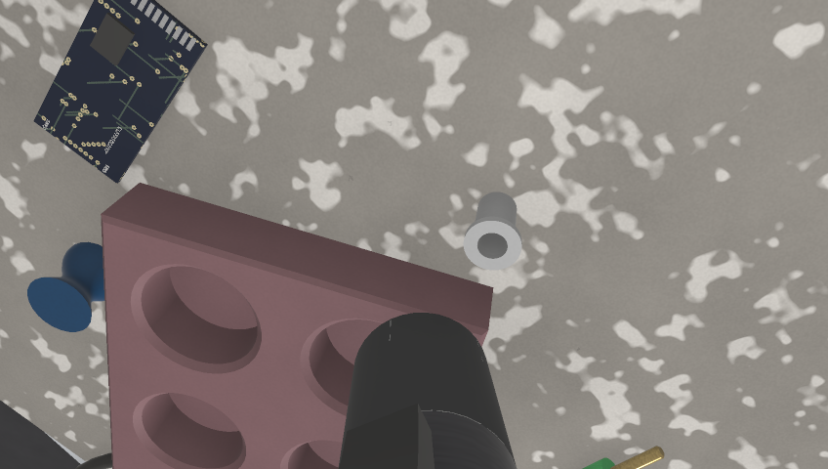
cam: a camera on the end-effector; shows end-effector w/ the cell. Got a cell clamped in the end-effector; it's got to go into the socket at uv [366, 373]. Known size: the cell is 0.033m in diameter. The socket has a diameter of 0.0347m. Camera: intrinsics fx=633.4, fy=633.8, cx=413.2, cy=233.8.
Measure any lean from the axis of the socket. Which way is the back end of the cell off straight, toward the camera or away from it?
Toward the camera, by 17°.
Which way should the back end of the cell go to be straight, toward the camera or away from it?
Away from the camera, by 17°.
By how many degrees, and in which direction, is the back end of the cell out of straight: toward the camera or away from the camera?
17°, toward the camera
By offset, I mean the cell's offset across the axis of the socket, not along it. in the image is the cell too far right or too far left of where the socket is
too far right
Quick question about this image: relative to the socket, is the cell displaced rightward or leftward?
It's displaced rightward.
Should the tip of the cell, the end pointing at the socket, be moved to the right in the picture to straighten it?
Yes
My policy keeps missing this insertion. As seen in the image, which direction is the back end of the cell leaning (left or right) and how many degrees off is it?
Right, 7 degrees
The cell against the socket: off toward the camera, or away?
toward the camera
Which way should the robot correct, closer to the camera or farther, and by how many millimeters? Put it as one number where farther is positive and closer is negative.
+18.2 mm
